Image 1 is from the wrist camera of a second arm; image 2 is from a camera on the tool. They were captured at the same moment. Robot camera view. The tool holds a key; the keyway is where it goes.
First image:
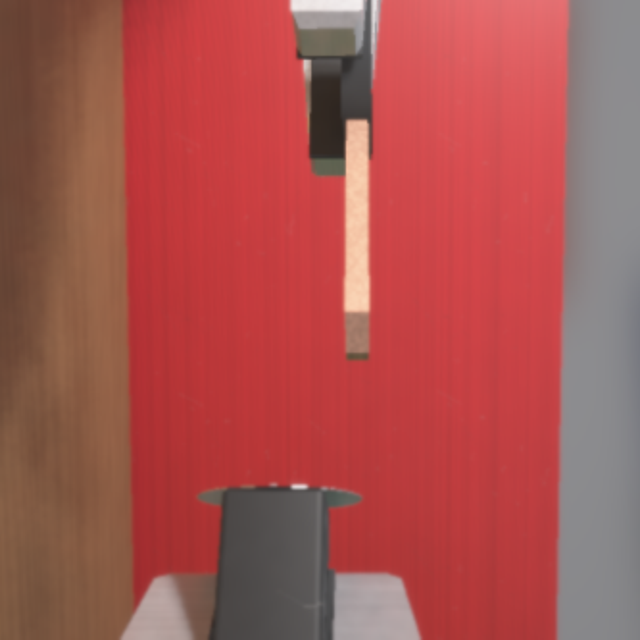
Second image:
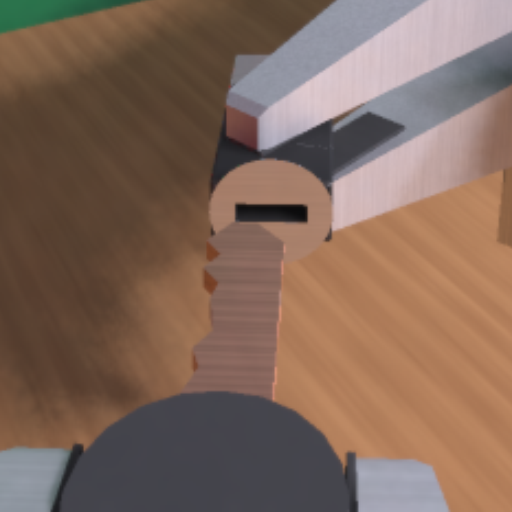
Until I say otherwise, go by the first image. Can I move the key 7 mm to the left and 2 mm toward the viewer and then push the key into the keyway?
Yes. It's already straight, so go ahead.
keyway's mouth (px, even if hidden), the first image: [280, 499]
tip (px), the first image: [357, 356]
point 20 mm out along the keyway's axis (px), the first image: [289, 277]
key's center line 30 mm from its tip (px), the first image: [357, 88]
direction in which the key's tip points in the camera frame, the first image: [0.00, 0.88, -0.47]
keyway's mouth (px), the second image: [271, 213]
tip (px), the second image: [244, 231]
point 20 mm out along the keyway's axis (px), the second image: [259, 336]
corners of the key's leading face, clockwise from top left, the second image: [232, 222], [257, 223], [256, 241], [232, 240]
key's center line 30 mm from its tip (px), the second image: [210, 488]
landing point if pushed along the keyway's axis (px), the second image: [254, 162]
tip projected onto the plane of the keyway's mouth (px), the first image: [357, 502]
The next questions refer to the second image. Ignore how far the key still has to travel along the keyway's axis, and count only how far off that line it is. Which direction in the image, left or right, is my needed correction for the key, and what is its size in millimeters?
Right, 3 mm
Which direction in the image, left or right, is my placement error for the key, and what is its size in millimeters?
Left, 3 mm
